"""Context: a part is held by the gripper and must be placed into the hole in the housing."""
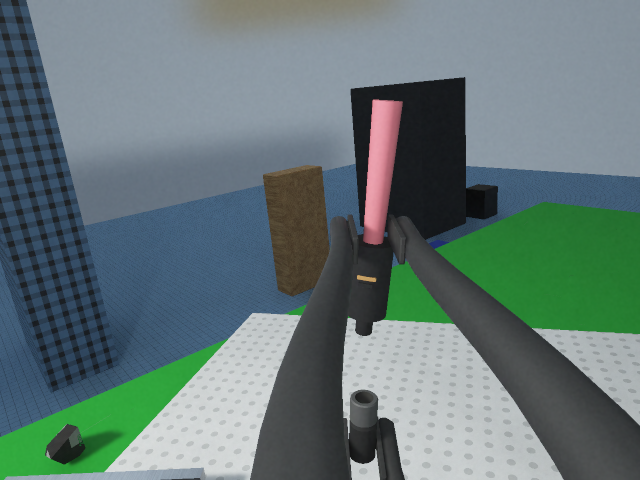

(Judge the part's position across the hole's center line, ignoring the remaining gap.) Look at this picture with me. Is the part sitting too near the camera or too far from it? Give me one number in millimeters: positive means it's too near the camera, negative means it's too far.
-7 mm
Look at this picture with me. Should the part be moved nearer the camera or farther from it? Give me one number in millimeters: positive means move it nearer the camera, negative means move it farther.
+7 mm
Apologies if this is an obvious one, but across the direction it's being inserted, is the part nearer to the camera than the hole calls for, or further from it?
further
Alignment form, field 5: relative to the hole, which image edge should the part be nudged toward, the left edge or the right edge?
Right edge
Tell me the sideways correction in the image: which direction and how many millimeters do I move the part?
Right, 1 mm
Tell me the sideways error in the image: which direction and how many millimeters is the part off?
Left, 1 mm
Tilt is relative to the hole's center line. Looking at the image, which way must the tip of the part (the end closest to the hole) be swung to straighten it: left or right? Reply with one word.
right
